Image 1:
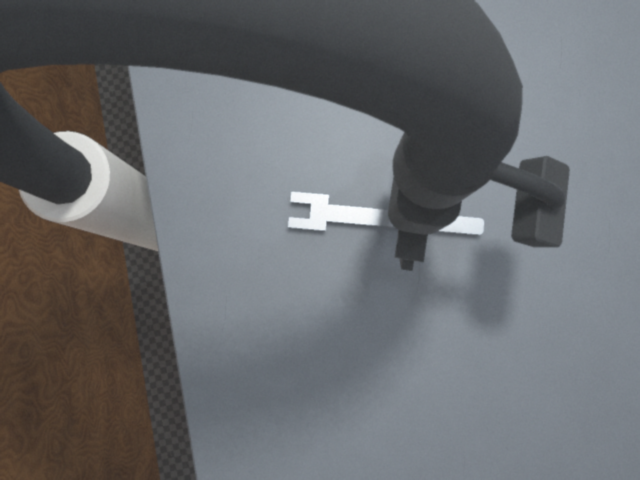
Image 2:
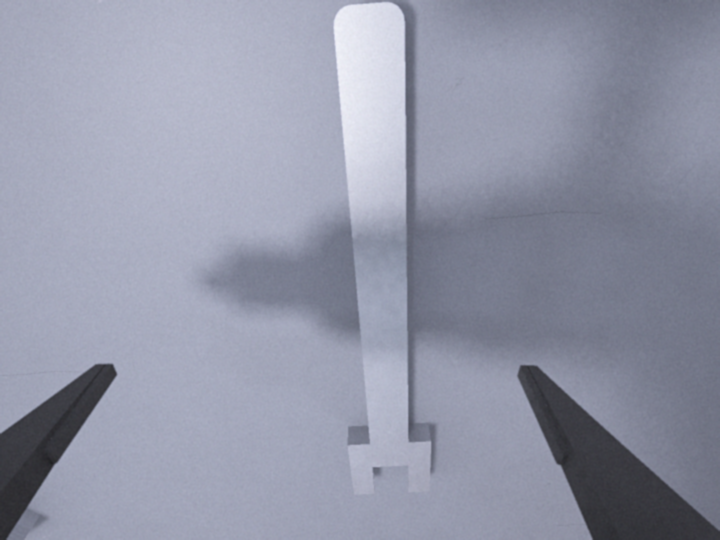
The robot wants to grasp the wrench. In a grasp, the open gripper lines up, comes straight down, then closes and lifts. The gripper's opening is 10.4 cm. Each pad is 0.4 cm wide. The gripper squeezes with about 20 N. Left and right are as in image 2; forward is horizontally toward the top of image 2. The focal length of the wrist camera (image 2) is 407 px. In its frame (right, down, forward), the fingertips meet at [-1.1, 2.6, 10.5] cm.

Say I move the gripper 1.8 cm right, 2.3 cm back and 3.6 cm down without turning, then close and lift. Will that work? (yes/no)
yes

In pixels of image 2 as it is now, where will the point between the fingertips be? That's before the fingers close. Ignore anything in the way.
[377, 341]

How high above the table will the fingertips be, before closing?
0.4 cm

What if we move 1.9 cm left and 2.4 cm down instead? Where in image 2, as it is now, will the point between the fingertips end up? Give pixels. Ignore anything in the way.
[262, 311]

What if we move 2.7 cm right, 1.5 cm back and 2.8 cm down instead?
[408, 341]

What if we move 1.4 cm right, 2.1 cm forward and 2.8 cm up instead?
[375, 399]

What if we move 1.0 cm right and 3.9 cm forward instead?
[357, 232]

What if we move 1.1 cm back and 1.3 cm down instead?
[323, 364]
